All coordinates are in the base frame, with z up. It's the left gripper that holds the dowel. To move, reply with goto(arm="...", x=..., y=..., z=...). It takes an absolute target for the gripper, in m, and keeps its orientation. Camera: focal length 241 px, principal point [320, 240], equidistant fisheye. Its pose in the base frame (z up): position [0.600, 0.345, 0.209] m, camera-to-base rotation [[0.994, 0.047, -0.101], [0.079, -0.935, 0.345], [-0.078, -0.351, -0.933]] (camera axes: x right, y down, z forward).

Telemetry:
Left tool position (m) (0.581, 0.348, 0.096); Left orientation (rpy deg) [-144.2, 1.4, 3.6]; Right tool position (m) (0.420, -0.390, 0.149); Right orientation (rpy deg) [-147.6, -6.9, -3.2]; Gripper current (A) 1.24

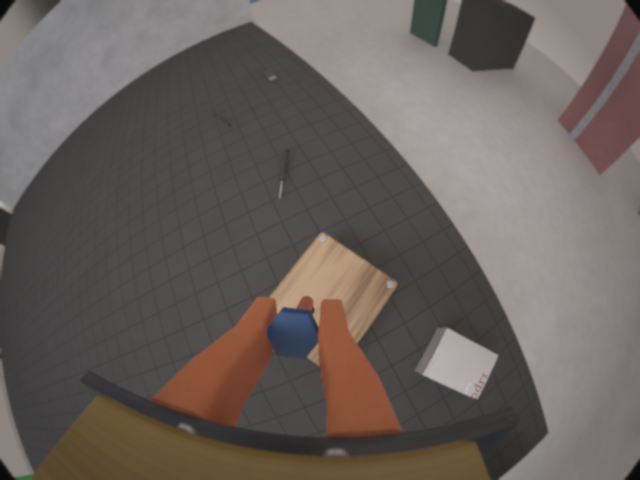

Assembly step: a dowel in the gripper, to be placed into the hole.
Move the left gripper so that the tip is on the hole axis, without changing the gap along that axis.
goto(arm="left", x=0.577, y=0.346, z=0.096)
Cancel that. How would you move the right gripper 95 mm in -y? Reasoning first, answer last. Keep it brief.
Now at (0.420, -0.390, 0.149)
Move by (0.000, -0.095, 0.000)
x: 0.420 + 0.000 = 0.420
y: -0.390 - 0.095 = -0.485
z: 0.149 + 0.000 = 0.149
Answer: goto(arm="right", x=0.420, y=-0.485, z=0.149)
